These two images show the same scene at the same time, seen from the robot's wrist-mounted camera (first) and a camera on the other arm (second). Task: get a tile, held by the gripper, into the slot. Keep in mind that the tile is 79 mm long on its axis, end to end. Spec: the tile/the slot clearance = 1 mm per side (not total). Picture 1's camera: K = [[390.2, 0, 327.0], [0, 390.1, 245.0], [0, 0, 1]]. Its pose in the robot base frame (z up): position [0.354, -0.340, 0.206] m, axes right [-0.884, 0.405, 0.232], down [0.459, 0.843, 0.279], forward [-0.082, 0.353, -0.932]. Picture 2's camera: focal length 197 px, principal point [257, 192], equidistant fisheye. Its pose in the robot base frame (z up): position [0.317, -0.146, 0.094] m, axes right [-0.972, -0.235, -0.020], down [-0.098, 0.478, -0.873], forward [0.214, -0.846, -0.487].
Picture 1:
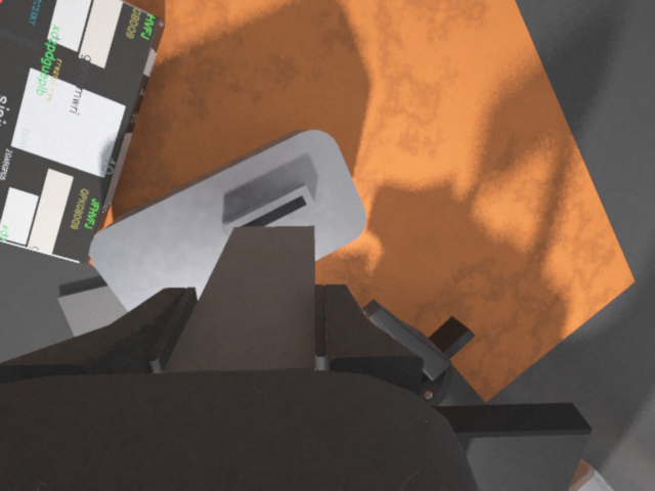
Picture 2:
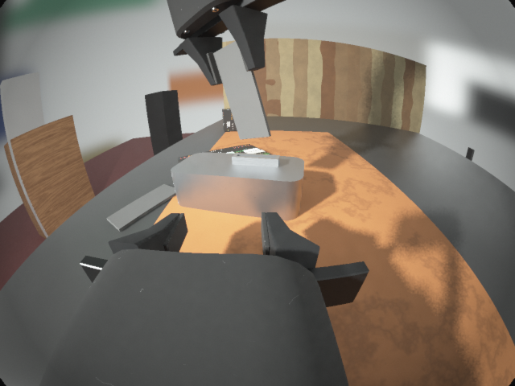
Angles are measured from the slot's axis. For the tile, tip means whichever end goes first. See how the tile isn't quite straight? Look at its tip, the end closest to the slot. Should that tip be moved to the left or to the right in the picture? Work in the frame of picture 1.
Left
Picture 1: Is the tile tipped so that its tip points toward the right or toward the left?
Its tip points toward the right.
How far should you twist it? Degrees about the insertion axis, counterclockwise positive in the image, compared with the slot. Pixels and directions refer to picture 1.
+23
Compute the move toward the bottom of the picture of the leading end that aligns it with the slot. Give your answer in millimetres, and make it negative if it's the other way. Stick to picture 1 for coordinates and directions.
-1.3
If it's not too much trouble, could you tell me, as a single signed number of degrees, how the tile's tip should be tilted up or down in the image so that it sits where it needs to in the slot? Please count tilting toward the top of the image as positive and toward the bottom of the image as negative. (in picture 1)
-8°
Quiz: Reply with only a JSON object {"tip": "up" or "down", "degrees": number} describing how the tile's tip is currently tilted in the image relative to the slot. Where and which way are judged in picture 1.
{"tip": "up", "degrees": 8}
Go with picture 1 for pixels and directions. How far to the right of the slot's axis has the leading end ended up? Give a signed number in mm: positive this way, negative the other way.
0.2
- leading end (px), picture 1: [274, 229]
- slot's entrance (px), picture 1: [270, 217]
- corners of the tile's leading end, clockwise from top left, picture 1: [234, 226], [314, 225], [314, 231], [234, 233]
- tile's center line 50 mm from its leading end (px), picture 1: [258, 298]
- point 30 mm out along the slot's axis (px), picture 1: [278, 235]
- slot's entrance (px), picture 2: [256, 155]
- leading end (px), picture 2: [254, 137]
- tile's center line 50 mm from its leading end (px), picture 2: [237, 79]
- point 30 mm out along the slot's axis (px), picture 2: [255, 120]
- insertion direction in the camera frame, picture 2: [0.02, 0.87, 0.49]
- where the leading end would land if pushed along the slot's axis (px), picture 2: [255, 156]
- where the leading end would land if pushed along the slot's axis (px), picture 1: [270, 220]
